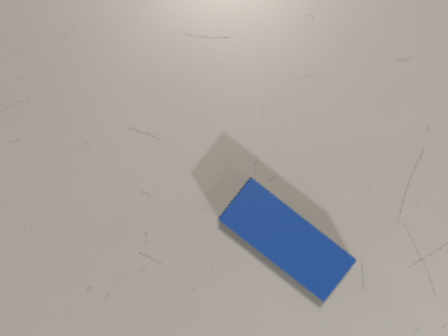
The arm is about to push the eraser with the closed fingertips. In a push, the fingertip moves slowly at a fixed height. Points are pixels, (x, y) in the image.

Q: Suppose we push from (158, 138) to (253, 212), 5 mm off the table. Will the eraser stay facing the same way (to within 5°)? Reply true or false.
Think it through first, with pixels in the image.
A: In the image, it goes mostly right.
The center of mass is at (286, 238).
The push's line passes through the center of mass.
Pushing right, through the center of mass, slides it with almost no turn.
Answer: true
